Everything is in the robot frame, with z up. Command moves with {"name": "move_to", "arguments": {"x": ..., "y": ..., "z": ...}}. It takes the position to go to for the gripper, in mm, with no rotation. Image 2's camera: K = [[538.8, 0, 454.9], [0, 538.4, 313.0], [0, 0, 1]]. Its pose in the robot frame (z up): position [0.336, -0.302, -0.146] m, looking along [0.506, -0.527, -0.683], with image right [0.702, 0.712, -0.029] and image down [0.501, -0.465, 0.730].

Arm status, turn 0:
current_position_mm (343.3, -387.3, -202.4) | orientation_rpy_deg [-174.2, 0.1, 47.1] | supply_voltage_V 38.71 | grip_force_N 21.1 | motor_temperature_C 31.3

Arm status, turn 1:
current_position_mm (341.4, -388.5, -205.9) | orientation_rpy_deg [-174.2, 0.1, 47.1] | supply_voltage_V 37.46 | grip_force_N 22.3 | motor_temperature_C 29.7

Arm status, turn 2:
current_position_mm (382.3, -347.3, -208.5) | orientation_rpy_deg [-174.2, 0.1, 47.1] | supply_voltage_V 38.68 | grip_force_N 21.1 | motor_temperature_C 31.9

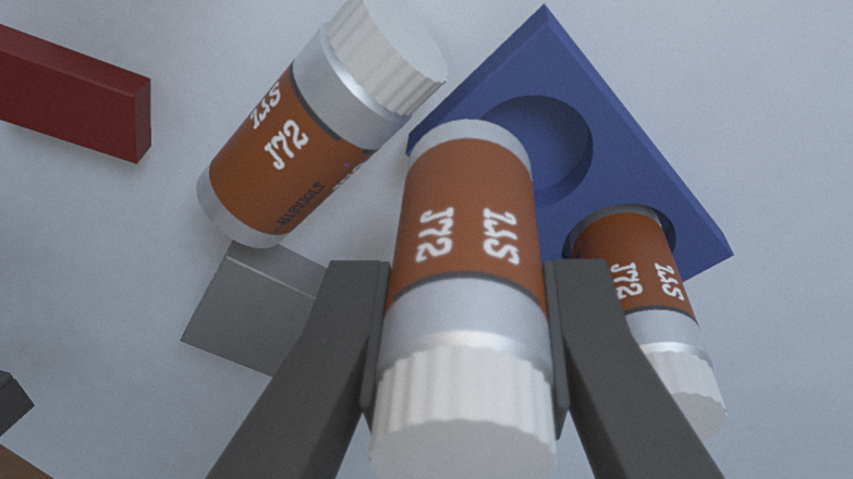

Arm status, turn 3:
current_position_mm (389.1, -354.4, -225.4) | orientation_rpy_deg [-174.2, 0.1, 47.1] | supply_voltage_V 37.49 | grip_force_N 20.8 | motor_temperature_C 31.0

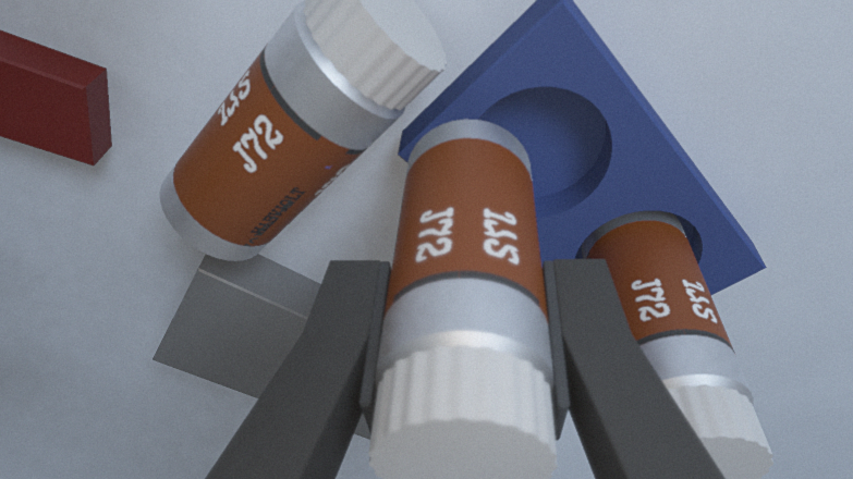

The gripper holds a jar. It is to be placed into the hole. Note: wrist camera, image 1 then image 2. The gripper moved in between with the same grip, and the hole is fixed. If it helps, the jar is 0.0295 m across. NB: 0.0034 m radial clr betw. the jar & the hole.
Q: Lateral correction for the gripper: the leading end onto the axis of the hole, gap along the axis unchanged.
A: {"name": "move_to", "arguments": {"x": 401.0, "y": -342.3, "z": -225.4}}
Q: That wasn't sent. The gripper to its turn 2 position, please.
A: {"name": "move_to", "arguments": {"x": 382.3, "y": -347.3, "z": -208.5}}
